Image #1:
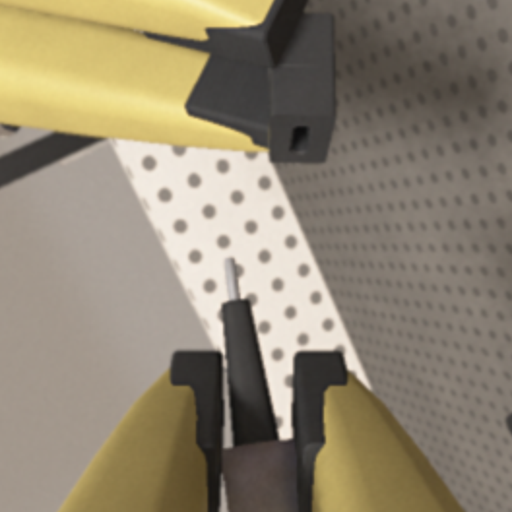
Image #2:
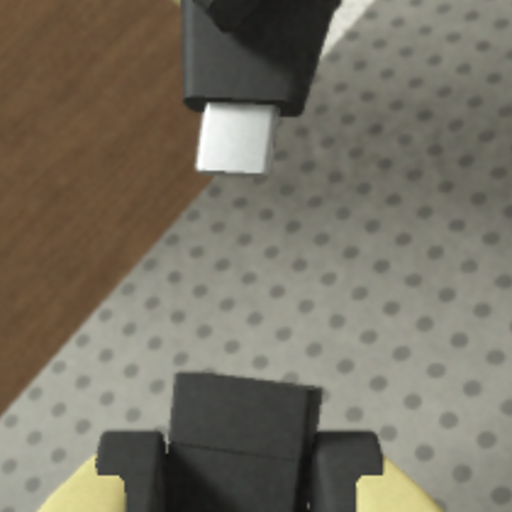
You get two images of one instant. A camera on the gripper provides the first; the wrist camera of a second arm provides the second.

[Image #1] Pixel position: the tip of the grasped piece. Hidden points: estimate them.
(229, 265)
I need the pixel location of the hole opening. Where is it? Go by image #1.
(300, 140)
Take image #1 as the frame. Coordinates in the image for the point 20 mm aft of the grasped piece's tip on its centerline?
(243, 359)
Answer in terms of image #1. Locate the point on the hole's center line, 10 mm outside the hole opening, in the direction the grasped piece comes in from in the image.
(300, 183)
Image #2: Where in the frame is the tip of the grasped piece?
(232, 174)
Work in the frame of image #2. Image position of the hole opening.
(250, 380)
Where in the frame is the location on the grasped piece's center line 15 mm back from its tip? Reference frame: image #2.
(247, 71)
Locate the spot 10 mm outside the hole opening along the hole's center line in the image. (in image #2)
(257, 317)
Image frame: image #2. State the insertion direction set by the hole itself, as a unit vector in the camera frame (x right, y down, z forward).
[-0.11, 0.99, 0.11]
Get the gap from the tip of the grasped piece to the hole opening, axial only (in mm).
29 mm
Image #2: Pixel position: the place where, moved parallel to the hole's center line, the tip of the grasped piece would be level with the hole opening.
(210, 380)
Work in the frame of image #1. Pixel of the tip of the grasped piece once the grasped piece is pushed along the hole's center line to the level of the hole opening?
(230, 134)
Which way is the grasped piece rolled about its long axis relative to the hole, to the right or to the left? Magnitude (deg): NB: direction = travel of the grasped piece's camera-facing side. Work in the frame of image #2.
0°
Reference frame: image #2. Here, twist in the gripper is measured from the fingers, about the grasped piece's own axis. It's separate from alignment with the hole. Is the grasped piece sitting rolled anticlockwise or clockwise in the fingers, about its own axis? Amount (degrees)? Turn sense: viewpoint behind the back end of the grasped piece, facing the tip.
0°
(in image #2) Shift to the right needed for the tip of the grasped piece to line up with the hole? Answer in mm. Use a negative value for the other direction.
6
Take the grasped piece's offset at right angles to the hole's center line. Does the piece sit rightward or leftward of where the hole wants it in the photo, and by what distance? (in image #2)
Leftward, 6 mm
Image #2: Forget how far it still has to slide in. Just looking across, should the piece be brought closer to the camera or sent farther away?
farther away
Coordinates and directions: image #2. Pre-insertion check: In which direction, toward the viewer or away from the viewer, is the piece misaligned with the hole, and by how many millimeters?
Toward the viewer, 14 mm
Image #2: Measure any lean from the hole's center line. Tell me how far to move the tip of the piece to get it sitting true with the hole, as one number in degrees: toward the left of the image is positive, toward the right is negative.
-2°
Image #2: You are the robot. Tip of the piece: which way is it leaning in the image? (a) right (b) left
b
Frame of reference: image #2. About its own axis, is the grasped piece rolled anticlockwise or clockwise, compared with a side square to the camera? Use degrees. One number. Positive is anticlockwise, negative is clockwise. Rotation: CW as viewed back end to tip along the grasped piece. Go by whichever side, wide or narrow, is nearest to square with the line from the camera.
-15
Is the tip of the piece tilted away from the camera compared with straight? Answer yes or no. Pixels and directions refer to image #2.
no
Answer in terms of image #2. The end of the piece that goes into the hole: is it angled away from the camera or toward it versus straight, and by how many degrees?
Toward the camera, 8°
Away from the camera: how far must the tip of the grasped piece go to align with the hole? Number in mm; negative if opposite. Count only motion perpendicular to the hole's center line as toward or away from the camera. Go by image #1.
3
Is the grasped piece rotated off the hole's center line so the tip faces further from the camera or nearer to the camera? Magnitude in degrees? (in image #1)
0°
